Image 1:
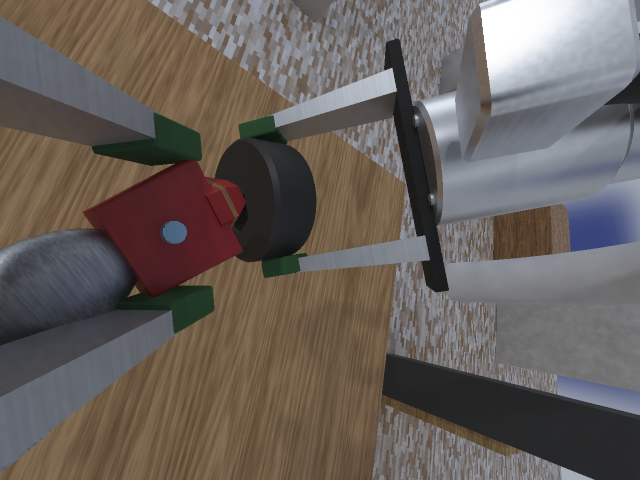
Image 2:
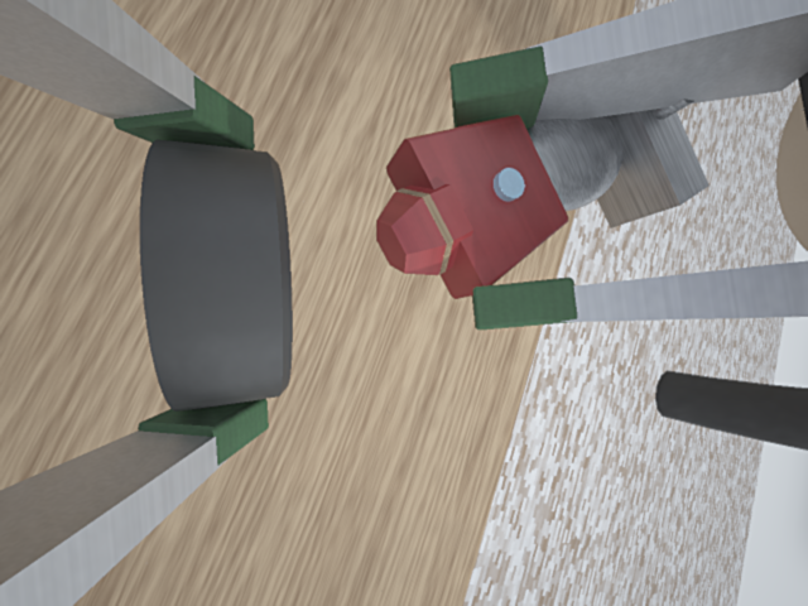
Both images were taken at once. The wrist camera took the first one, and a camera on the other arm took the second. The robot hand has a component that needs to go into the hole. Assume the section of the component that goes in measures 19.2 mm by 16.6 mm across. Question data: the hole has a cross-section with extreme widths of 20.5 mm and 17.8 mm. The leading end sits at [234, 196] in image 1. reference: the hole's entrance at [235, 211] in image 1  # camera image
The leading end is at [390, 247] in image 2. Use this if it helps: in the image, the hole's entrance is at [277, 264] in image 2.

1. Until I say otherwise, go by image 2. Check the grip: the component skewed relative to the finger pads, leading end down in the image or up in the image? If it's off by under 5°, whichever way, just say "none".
down
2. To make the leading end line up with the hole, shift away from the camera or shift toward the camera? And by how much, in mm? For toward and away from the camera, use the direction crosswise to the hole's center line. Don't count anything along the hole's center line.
away, 33.5 mm
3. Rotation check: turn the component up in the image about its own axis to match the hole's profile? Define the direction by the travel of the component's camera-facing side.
no
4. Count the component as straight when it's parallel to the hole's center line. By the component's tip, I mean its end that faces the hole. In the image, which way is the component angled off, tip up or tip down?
Tip down
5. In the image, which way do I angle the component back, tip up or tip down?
Tip up
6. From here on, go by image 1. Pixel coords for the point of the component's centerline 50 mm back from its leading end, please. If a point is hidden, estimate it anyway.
[74, 279]
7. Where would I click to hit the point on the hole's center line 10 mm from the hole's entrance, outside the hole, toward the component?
[216, 211]
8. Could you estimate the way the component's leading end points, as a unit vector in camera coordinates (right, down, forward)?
[0.57, -0.50, 0.65]
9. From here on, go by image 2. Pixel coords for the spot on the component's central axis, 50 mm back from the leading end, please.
[557, 163]
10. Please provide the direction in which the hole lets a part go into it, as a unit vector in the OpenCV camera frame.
[-0.92, 0.05, -0.40]
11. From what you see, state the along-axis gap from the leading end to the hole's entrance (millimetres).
19.0 mm
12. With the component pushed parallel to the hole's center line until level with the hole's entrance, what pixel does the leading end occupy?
[291, 245]
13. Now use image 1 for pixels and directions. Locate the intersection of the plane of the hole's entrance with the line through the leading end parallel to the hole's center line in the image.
[277, 196]
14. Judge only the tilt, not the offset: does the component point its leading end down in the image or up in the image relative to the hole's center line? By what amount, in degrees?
up, 25°
